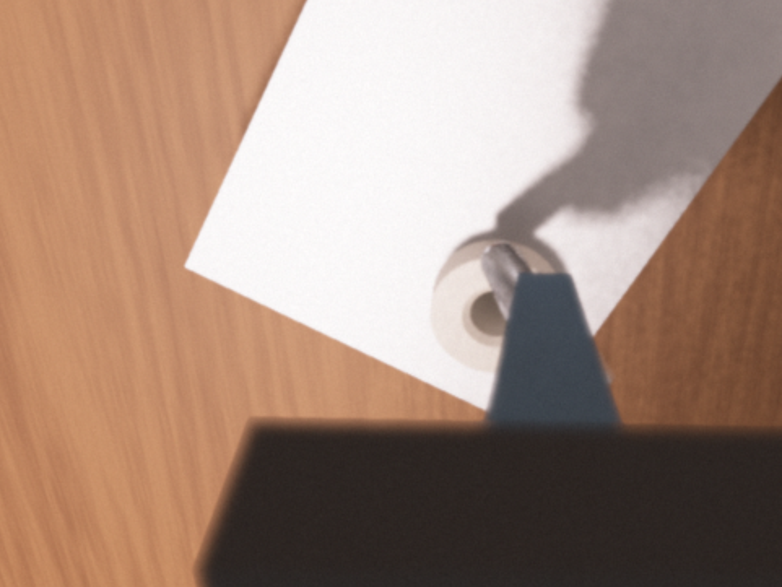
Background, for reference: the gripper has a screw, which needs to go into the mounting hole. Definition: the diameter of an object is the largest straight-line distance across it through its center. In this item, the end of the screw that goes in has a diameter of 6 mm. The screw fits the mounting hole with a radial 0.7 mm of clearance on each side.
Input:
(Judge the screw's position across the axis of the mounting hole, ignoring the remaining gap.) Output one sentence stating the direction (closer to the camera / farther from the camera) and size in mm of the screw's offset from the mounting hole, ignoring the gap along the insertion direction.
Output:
The screw is 9.2 mm closer to the camera.
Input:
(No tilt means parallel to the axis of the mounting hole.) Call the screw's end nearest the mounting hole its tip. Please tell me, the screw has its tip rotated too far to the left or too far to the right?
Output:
Too far to the left.
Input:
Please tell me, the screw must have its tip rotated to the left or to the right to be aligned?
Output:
To the right.
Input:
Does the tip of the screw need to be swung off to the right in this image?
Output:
Yes.
